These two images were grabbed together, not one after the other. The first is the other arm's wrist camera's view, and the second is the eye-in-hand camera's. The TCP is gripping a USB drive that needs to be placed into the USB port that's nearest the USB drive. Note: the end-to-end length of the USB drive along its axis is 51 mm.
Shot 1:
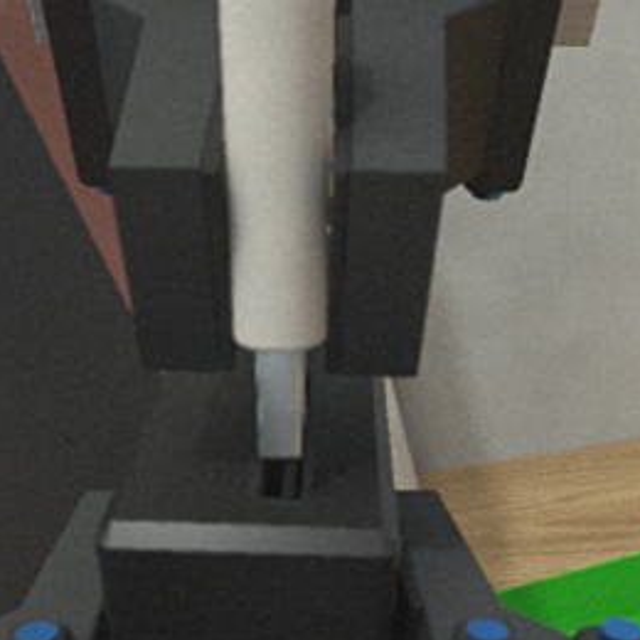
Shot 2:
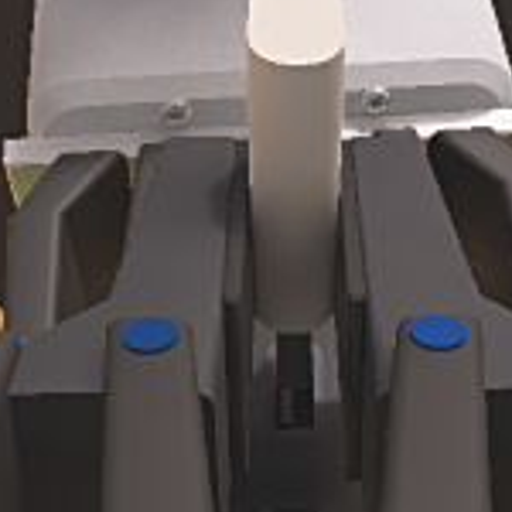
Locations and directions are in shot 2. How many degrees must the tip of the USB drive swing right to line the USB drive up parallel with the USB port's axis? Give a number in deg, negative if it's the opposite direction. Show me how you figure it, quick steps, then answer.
Tip at (292, 352)
50 mm back along its center line: (296, 26)
If it were straight, that would be at (290, 23)
The difference has a component of 5.7 px right
At about 10.45 px/mm, that's 5.7 / 10.45 = 0.5 mm
Its rear end leans asin(0.5 / 50) = 1° that way, so its tip points left
=> 1

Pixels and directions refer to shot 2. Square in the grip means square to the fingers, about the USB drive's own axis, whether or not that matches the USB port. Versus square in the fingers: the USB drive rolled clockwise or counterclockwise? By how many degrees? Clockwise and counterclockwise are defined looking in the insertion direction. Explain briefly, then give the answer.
Across its tip, its midline runs from (274, 352) to (310, 352)
Square in the fingers, that would run from (274, 352) to (310, 352)
So it's rolled about 0°
=> 0°

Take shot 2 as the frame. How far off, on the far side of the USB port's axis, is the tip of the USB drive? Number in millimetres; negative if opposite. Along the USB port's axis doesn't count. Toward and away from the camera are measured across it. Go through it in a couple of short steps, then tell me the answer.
Shot 2: tip at (292, 352), USB port at (294, 388)
Shot 1: tip at (282, 434), USB port at (281, 472)
Let g be the gap along the axis, d the offset away from shot 2's camera, and s the offset to the right in shot 2
s ≈ -0.2 mm
In shot 2 it looks 4.6 mm out along the axis: 0.6 g + 0.8 d = 4.6
In shot 1 it looks 4.3 mm out along the axis: 0.88 g - 0.48 d + 0.03 s = 4.3
Solving: g = 5.7 mm, d = 1.5 mm
=> 1.5

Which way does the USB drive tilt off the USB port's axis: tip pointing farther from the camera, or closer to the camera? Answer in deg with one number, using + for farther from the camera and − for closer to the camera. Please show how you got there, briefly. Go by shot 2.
If it were straight, the USB drive would be seen about 39° from end-on
It's seen about 38° from end-on
Its rear end leans 39 - 38 = 1° closer to the camera, so its tip points farther from the camera
=> 1

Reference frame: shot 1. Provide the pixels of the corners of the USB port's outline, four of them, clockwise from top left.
(264, 447), (305, 448), (301, 500), (256, 498)

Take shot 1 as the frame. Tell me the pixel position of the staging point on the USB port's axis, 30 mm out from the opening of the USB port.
(282, 200)

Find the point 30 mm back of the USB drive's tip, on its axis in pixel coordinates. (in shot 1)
(280, 136)

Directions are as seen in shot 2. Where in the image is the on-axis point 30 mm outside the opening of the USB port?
(293, 224)

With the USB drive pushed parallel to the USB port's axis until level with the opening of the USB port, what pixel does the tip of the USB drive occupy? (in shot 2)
(292, 379)

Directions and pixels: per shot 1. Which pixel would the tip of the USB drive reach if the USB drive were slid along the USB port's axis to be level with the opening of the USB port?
(282, 478)
